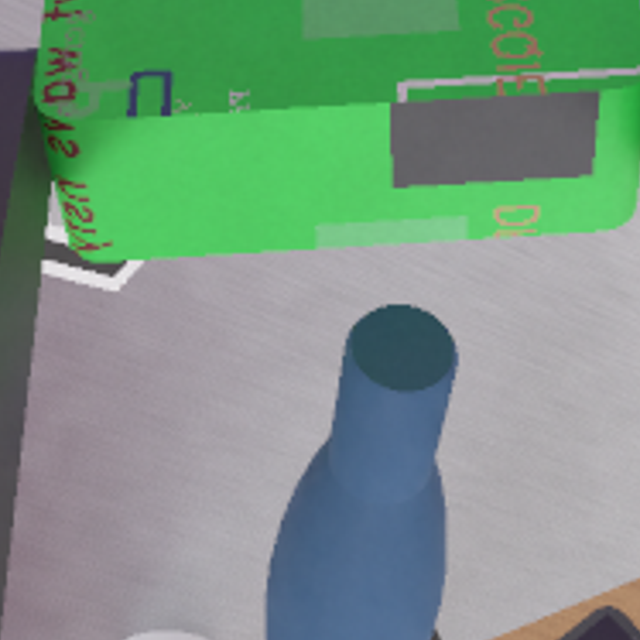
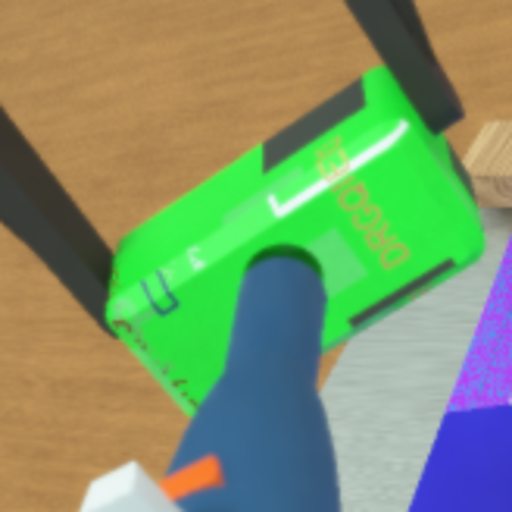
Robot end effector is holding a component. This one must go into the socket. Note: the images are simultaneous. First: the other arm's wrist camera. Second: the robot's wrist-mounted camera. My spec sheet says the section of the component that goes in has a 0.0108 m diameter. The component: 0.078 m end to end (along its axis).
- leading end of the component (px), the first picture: [402, 347]
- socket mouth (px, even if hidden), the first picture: [346, 175]
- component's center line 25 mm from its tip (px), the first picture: [374, 485]
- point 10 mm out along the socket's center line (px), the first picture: [350, 244]
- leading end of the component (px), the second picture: [283, 292]
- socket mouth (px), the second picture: [283, 281]
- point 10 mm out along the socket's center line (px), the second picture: [284, 320]
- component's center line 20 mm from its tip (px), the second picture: [267, 394]
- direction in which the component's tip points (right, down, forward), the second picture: [0.09, -0.72, 0.69]
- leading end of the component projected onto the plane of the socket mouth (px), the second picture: [281, 225]
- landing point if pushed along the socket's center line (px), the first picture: [399, 231]

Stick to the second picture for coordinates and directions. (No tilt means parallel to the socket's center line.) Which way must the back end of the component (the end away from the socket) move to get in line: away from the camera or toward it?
Toward it

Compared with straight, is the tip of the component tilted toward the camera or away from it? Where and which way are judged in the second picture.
The tip is tilted 5° toward the camera.

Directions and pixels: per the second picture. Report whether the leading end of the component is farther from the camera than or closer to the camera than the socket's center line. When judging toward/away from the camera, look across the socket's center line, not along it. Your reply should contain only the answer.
closer

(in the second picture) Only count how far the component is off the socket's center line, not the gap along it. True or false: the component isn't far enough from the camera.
True

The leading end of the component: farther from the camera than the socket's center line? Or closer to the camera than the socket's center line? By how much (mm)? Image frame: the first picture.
6.6 mm closer

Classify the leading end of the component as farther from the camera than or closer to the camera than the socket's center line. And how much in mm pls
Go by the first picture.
6.6 mm closer

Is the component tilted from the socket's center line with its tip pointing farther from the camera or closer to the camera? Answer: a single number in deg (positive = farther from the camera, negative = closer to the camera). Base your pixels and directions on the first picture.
-1
